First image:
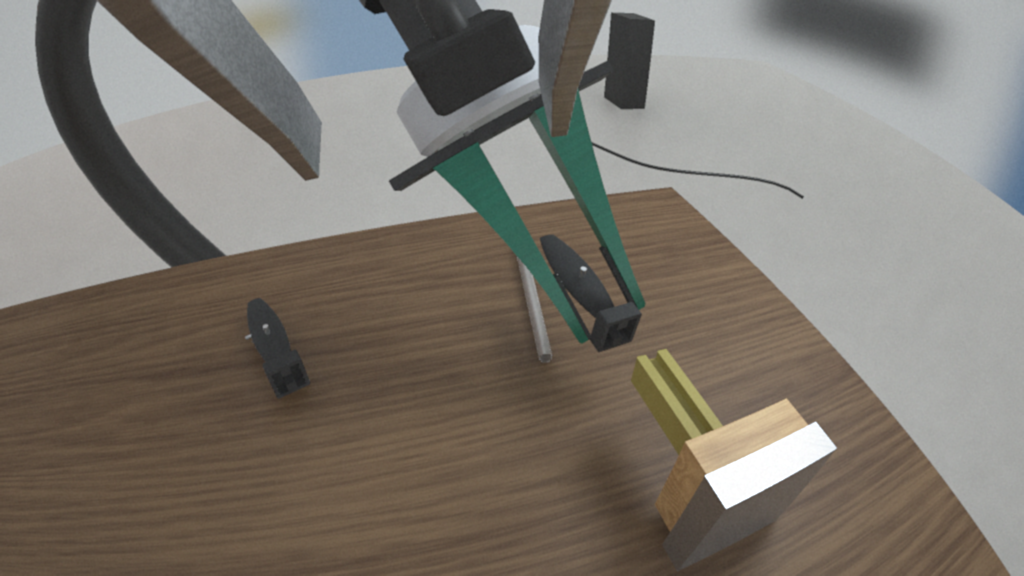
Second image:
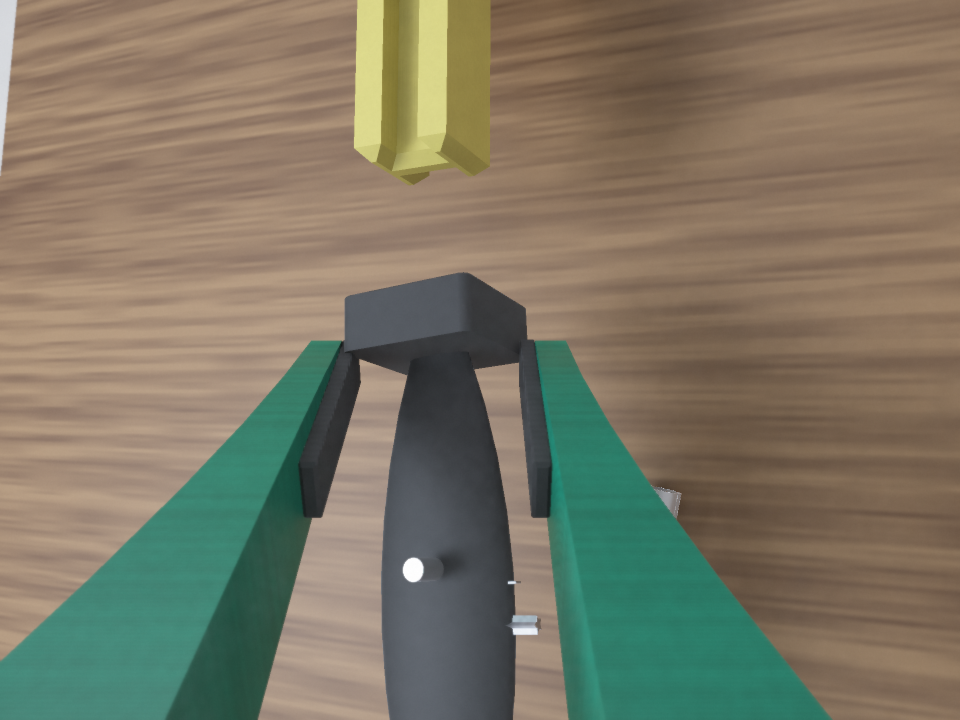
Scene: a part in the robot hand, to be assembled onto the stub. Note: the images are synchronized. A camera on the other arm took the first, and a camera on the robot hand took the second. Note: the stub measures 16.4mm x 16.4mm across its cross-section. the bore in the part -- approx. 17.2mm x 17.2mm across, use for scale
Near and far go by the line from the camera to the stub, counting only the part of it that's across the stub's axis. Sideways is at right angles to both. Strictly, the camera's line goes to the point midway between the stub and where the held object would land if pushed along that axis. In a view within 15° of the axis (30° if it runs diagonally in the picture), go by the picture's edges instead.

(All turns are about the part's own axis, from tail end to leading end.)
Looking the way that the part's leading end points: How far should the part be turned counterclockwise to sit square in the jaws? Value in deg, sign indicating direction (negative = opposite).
-27

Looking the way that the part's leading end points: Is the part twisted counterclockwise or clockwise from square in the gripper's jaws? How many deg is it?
counterclockwise, 27°

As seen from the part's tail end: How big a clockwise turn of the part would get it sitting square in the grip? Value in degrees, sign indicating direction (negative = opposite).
27
